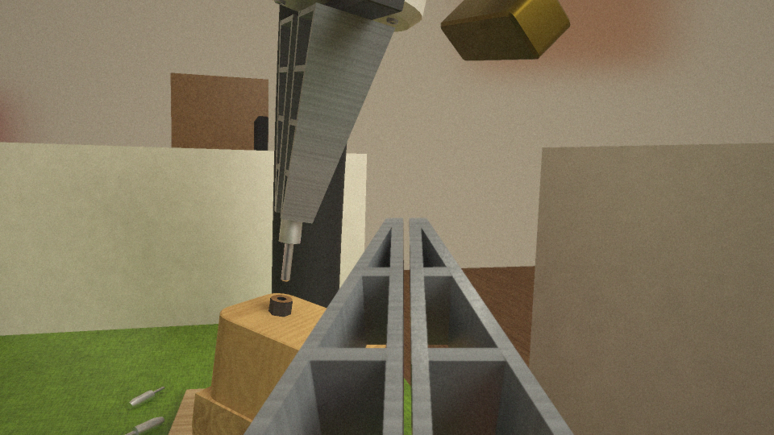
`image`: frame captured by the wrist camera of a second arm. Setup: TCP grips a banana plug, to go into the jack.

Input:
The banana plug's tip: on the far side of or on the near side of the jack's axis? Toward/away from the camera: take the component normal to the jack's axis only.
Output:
Near side

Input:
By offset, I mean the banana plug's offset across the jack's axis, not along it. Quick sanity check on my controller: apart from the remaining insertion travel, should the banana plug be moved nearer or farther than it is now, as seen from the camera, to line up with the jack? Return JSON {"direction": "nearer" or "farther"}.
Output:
{"direction": "farther"}

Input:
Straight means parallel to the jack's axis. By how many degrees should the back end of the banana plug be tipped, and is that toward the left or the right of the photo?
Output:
2°, toward the right.

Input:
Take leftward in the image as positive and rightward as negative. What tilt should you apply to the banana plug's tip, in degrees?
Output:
2°
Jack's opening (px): (281, 298)
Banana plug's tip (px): (285, 280)
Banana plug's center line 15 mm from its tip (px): (288, 248)
